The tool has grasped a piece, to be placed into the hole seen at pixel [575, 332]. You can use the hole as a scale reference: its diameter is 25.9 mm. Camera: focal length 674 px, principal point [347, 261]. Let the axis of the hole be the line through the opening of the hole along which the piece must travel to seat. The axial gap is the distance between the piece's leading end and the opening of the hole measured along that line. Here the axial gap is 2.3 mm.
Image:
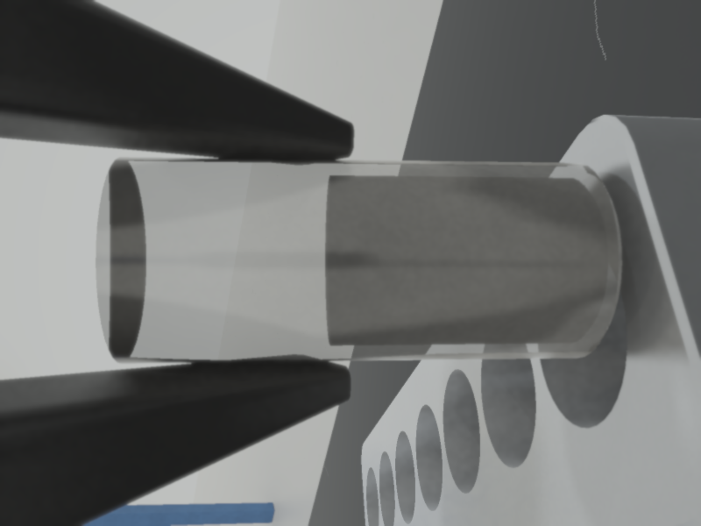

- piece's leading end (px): [579, 260]
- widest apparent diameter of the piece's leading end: 175 px
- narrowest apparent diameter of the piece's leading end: 75 px
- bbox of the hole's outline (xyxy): [536, 240, 627, 427]
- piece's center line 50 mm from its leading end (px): [190, 260]
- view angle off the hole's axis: 63 degrees
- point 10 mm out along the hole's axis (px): [507, 333]
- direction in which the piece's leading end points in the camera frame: [1.00, 0.00, 0.09]
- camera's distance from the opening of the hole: 10.0 cm
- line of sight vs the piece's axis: 66 degrees
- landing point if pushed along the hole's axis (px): [596, 260]
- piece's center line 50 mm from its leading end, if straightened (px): [187, 257]

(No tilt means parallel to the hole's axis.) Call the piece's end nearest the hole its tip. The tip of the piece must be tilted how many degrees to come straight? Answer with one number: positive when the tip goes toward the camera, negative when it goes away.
-3°

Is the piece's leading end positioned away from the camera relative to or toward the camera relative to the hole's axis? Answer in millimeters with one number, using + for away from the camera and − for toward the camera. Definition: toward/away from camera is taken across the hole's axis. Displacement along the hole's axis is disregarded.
-6.0

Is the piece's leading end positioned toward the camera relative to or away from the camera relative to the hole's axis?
toward
